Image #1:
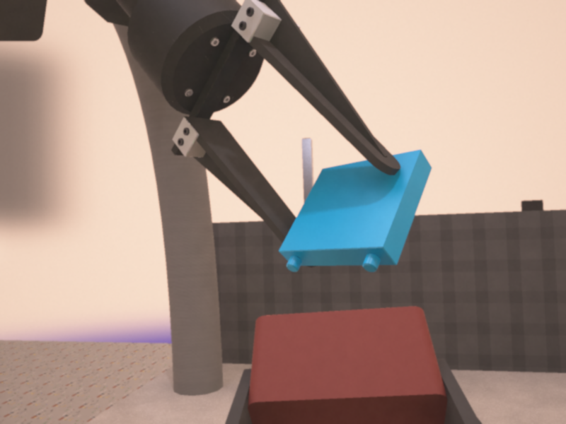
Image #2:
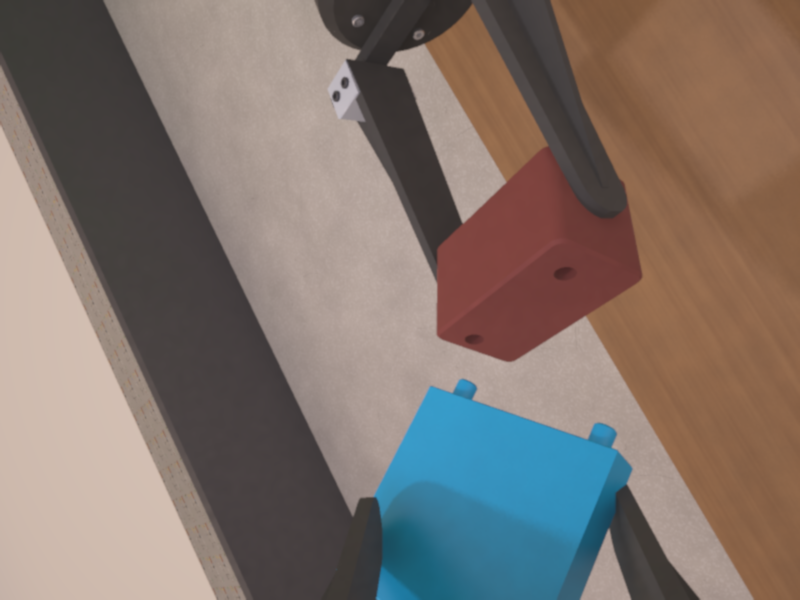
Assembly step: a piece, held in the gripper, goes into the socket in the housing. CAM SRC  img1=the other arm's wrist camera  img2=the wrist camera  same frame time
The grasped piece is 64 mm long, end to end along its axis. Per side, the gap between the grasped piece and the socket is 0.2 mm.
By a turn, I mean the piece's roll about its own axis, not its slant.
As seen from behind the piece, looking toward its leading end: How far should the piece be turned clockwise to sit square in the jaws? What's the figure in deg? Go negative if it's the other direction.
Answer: +27.9
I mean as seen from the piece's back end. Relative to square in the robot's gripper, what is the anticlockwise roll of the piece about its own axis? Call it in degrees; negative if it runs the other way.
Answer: +27.9
